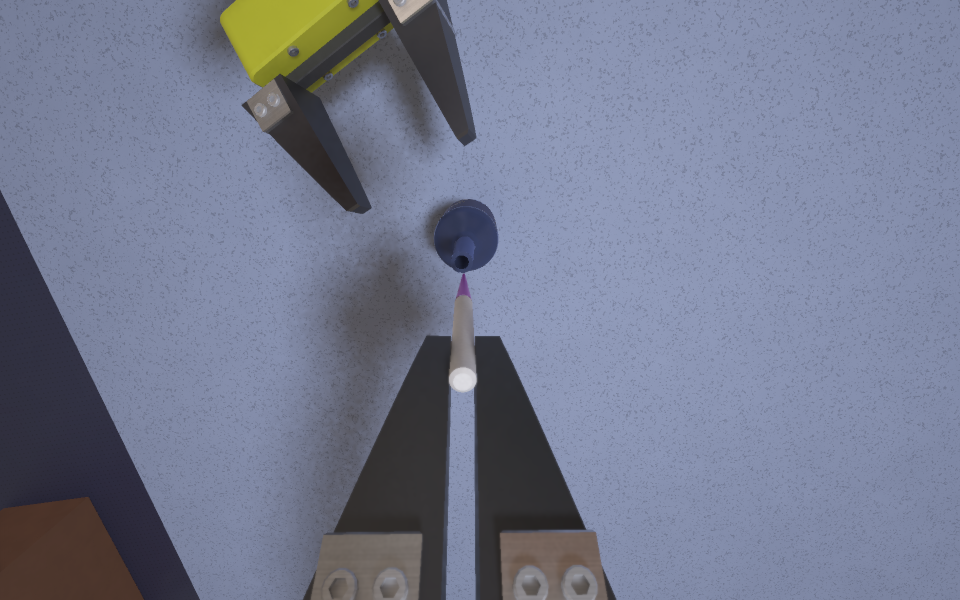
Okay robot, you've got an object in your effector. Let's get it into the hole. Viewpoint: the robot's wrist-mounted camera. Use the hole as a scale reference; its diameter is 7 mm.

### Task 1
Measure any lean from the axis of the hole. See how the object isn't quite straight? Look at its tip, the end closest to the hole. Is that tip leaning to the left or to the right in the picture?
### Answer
Left
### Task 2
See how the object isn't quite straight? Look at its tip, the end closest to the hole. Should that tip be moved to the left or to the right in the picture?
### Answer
Right
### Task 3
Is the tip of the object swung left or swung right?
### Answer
It's swung left.
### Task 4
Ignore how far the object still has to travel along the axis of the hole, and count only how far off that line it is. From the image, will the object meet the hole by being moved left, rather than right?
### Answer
Yes
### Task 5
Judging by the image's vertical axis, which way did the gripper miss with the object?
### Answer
Down
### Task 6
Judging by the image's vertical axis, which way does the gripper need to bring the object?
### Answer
Up
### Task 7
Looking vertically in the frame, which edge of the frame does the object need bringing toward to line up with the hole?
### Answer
The top edge
